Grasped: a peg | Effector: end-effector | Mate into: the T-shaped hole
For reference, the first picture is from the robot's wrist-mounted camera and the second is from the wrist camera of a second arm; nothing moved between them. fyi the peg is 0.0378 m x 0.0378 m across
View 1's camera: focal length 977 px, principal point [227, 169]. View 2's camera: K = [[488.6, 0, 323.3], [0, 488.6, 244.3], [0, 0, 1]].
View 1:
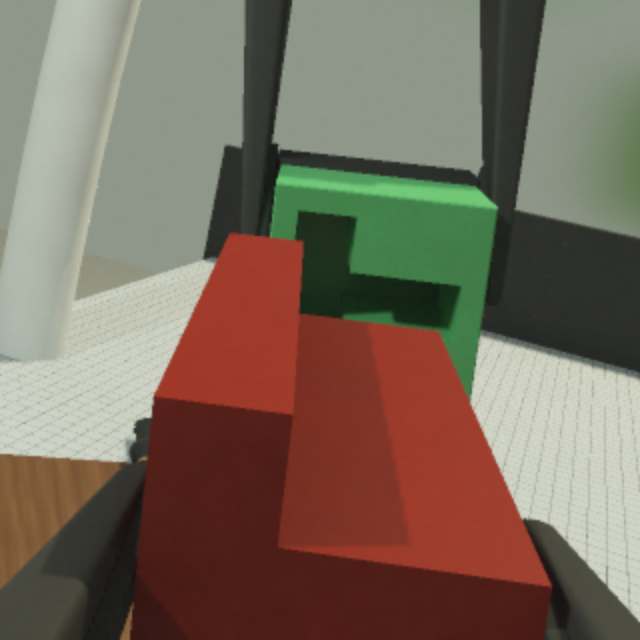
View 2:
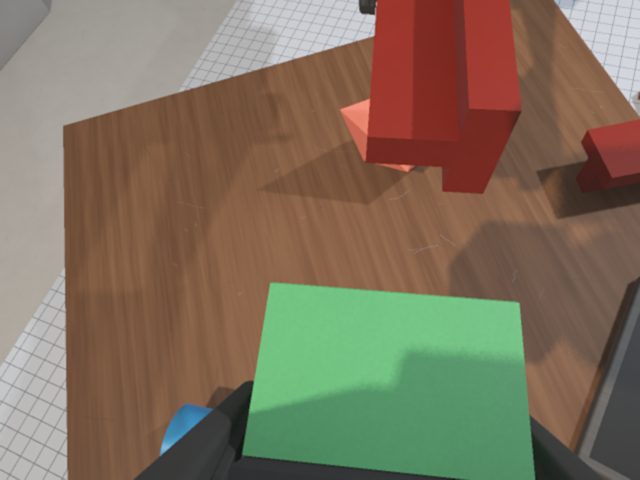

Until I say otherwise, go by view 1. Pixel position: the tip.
[325, 350]
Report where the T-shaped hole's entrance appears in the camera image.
[372, 302]
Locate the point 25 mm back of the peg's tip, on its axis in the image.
[327, 401]
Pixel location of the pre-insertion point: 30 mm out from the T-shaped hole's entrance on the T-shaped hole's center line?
[380, 342]
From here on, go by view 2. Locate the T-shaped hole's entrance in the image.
[383, 329]
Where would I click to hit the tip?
[432, 153]
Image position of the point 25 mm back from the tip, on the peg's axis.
[432, 88]
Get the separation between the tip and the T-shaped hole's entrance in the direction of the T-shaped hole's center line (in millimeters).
51.8
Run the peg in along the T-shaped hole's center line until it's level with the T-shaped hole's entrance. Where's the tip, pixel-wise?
[432, 328]
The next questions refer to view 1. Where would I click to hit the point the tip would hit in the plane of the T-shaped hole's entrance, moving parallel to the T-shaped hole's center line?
[324, 279]
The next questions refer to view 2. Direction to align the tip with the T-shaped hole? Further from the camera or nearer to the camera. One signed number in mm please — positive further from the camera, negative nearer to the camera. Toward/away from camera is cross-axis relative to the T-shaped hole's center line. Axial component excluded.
+2.7
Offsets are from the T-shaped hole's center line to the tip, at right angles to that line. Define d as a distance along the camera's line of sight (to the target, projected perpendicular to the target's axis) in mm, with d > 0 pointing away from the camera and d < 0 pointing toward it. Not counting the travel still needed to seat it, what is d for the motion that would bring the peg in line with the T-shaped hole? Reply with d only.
2.7
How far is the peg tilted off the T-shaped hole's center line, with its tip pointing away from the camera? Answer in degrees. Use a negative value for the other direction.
+0.7
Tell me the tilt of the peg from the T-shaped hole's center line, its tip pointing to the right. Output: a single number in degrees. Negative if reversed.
+0.2
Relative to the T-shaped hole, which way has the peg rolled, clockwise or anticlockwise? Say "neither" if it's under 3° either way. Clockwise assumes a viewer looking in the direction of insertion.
neither
